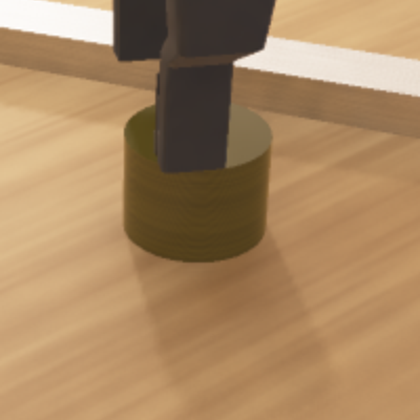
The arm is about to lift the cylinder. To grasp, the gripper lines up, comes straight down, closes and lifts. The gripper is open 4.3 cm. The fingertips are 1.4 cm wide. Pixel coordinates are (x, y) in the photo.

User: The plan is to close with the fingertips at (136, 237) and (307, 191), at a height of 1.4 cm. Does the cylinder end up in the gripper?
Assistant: No
